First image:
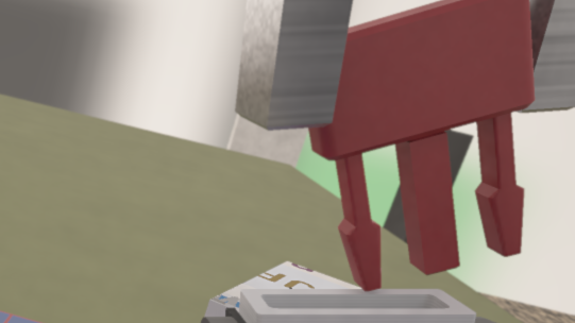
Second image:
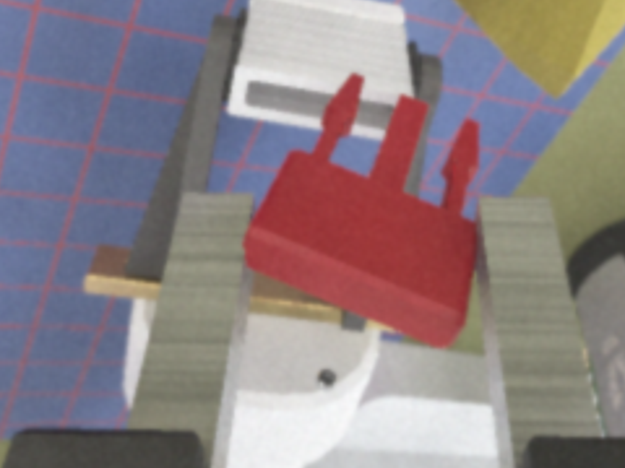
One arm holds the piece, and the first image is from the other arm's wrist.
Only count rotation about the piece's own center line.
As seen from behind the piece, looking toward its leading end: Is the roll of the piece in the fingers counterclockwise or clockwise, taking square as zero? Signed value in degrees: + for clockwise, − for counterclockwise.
16
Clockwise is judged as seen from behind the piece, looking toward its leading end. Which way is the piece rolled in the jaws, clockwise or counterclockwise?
clockwise
